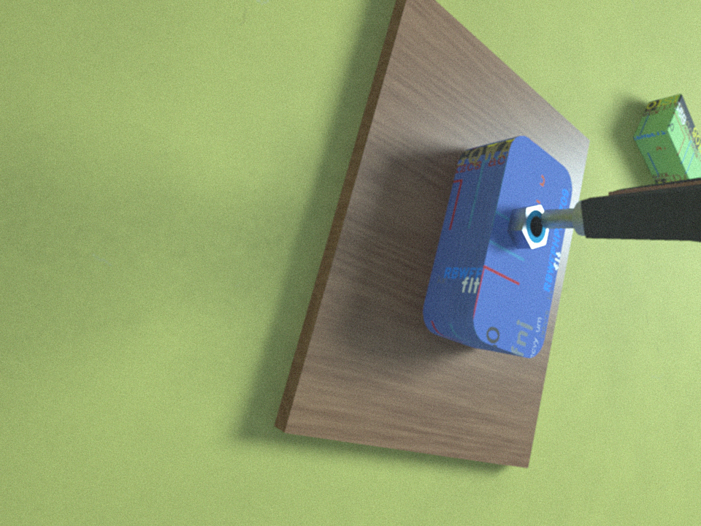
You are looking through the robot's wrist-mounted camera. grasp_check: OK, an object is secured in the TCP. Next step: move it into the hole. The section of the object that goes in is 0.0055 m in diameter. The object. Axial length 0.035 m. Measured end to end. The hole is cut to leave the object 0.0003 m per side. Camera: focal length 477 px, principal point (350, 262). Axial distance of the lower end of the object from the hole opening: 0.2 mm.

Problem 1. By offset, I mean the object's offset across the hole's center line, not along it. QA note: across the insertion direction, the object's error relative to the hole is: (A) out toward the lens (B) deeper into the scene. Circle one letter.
B
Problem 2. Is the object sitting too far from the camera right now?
Yes
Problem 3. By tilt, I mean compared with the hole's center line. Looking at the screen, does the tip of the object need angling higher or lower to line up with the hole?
Lower
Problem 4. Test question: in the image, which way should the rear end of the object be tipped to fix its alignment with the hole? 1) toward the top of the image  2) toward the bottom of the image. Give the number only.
1
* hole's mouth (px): (536, 226)
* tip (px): (544, 219)
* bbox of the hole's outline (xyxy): [529, 215, 542, 237]
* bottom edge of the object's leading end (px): (544, 226)
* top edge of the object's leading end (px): (544, 212)
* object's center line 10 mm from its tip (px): (578, 218)
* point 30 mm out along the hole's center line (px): (652, 218)
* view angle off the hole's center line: 56.4°
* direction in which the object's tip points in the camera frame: [-0.58, -0.04, 0.81]
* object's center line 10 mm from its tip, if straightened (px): (578, 216)
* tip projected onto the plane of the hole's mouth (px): (543, 219)
